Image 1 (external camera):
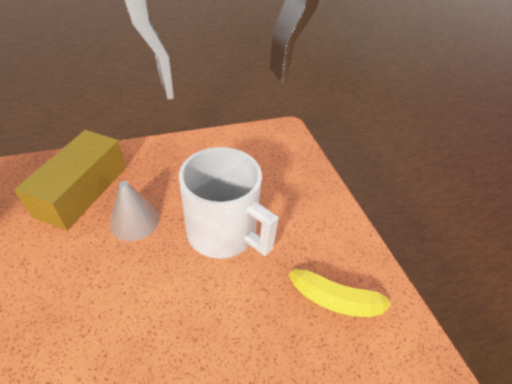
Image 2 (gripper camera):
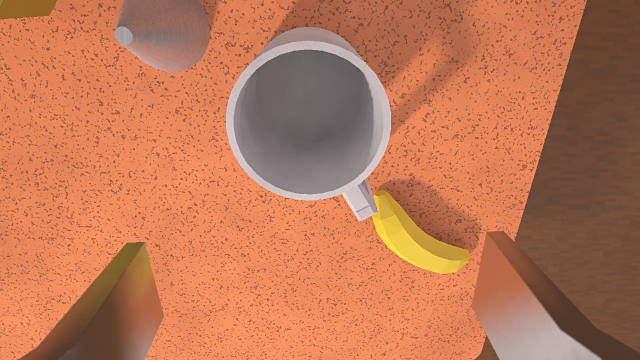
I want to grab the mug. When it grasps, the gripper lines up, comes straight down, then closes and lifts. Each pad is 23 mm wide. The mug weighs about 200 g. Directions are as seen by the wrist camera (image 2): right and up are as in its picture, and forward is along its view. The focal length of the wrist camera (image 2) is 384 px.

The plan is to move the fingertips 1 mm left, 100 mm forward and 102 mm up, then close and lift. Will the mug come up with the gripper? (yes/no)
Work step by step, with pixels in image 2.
Open fingertips: [238, 26] and [394, 22]
Their height above the table: 49 mm
Way in: clear.
The fingers overlap it by 37 mm from their tips.
They only catch its edge, so the first finger pushes it aside.
Answer: no

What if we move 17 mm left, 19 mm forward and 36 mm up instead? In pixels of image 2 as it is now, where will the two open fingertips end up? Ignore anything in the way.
[126, 139] and [395, 132]
